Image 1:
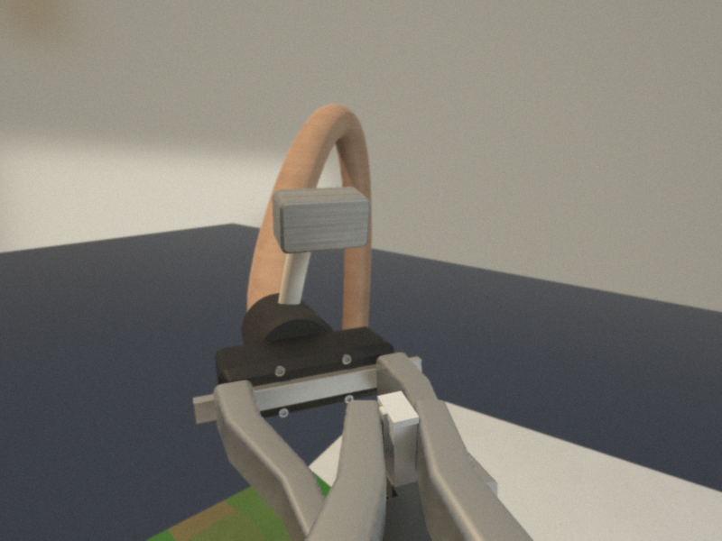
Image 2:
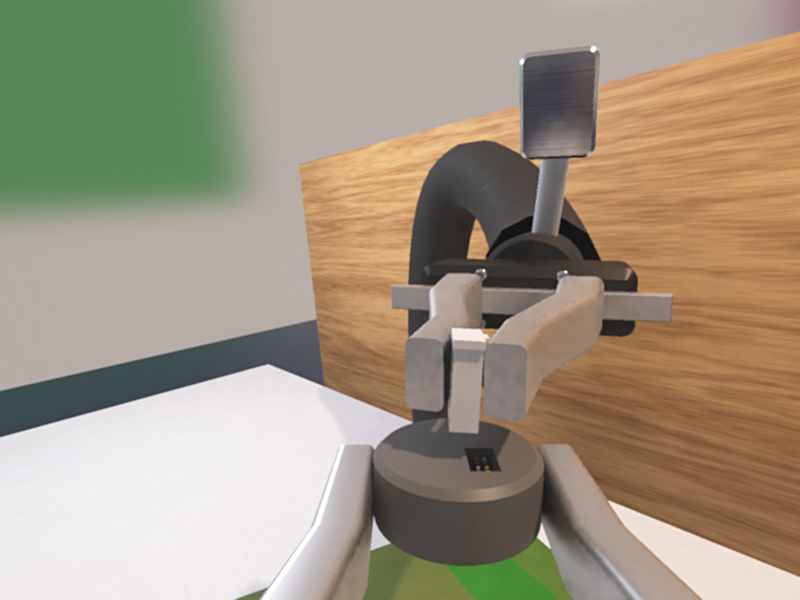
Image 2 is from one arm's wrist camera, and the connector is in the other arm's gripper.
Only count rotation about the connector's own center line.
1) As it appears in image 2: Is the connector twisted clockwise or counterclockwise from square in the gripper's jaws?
counterclockwise
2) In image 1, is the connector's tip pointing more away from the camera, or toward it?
away
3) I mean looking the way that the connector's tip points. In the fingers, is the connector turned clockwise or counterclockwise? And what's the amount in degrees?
counterclockwise, 16.1 degrees
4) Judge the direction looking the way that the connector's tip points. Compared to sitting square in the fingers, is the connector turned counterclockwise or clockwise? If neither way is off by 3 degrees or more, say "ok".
counterclockwise
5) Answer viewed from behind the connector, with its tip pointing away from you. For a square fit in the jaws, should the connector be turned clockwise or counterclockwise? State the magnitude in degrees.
clockwise, 16.1 degrees
